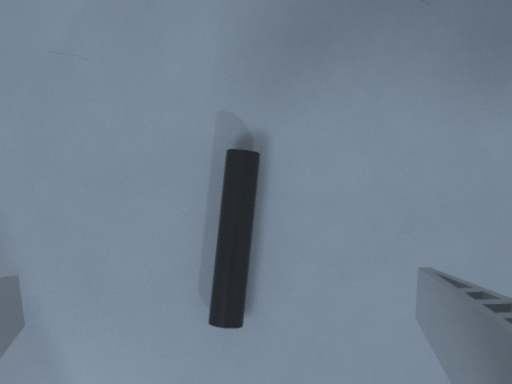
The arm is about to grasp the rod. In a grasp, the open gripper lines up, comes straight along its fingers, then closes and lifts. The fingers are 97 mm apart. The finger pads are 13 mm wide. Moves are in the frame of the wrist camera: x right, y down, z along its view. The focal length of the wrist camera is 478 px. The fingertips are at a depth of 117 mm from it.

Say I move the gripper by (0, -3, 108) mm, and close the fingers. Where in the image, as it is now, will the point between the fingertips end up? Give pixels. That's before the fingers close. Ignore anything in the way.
(237, 240)

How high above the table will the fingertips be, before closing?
7 mm

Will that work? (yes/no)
yes

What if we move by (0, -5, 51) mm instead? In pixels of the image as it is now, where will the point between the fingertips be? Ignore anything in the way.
(230, 250)
